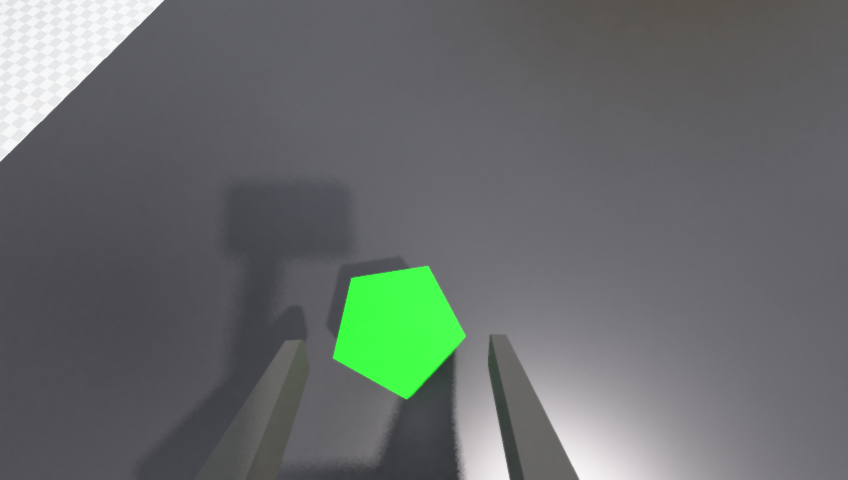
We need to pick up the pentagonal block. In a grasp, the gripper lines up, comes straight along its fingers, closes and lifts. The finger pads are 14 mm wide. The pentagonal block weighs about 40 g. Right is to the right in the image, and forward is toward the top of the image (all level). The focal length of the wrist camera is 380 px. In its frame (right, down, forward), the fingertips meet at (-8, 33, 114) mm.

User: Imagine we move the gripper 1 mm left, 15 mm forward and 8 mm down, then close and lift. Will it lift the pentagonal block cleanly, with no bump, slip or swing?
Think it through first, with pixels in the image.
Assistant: Open fingertips: (316, 308) and (480, 303)
Their height above the table: 35 mm
Way in: clear.
The fingers overlap it by 14 mm from their tips.
Width at the pads: 40 mm
Once gripped, the pads press on it about 10° from head-on.
Weight: about 40 g
Center of mass: (401, 332)
The pads can hold that.
Answer: Yes.

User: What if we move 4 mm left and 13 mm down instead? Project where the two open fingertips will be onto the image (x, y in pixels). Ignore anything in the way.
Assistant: (306, 355) and (471, 351)

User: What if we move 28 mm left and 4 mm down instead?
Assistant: (220, 353) and (396, 349)

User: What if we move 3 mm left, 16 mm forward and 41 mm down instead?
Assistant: (333, 320) and (465, 316)

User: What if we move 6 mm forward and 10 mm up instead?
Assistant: (297, 326) and (492, 321)

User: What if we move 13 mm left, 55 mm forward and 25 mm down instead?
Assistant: (307, 219) and (440, 215)

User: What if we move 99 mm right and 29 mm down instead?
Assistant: (597, 358) and (747, 354)

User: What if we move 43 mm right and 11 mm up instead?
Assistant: (451, 349) and (654, 344)

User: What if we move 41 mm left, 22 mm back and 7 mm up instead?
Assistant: (136, 436) and (343, 431)
